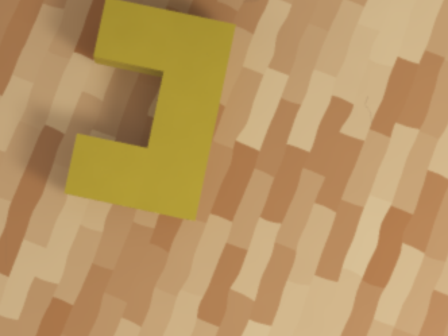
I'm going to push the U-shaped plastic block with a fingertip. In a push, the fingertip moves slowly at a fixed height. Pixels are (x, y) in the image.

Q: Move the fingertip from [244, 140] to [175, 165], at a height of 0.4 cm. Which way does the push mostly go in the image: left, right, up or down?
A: left

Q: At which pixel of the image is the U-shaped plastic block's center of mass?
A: [157, 112]

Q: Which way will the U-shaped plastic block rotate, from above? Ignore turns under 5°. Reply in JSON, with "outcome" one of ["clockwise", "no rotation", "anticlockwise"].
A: {"outcome": "clockwise"}
